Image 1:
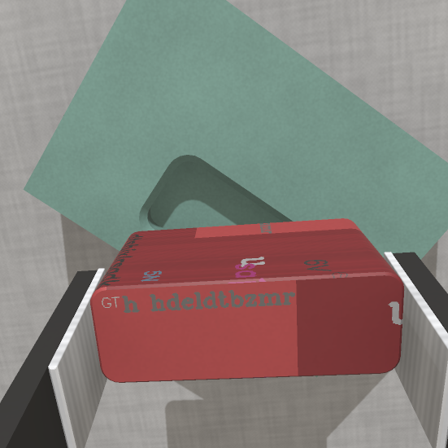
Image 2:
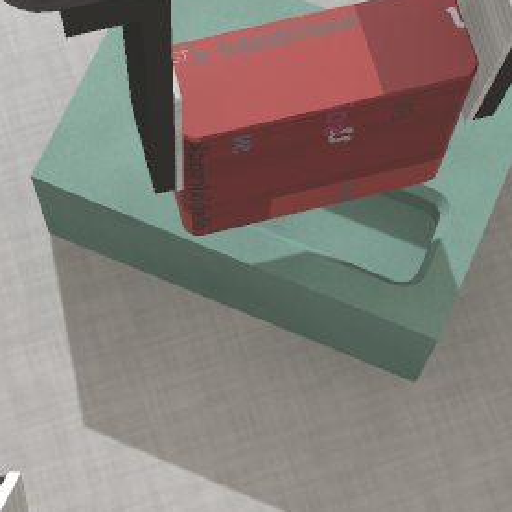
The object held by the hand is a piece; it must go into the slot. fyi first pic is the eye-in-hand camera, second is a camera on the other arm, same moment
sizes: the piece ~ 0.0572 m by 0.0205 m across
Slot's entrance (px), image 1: (250, 249)
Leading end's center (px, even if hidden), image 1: (241, 263)
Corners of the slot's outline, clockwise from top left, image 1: (183, 156), (360, 276), (311, 334), (140, 222)
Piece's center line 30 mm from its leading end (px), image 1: (243, 312)
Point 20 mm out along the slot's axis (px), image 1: (253, 275)
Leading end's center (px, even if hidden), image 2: (302, 168)
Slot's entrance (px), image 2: (310, 195)
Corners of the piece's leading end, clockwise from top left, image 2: (166, 158), (413, 100), (439, 178), (188, 237)
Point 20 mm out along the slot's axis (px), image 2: (318, 149)
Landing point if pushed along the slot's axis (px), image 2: (298, 196)
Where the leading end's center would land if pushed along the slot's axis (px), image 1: (240, 248)
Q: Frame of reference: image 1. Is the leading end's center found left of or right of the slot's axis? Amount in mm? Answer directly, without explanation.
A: Left, 2.8 mm
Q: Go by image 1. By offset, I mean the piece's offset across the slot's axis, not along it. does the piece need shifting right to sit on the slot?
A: yes
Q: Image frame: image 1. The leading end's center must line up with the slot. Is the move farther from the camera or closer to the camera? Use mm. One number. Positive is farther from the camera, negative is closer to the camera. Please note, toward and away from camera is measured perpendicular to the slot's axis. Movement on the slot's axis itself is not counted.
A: 0.6
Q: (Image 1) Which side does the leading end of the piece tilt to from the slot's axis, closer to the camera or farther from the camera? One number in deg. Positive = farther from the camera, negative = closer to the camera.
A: 0.0
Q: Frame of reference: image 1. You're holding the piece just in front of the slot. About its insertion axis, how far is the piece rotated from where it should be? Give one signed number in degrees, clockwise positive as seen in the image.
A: -38.2°
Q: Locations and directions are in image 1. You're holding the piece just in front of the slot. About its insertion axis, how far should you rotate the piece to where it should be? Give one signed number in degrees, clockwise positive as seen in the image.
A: +38.2°
